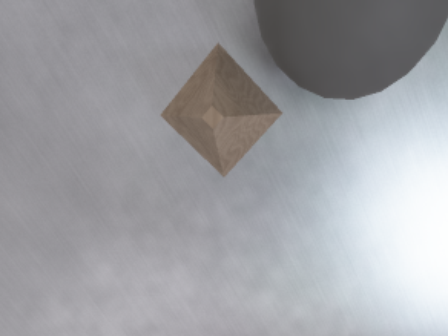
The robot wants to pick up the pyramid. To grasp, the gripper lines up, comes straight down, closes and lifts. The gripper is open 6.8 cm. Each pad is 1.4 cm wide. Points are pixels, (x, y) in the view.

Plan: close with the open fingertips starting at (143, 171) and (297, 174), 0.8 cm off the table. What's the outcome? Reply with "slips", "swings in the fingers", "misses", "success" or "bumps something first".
slips
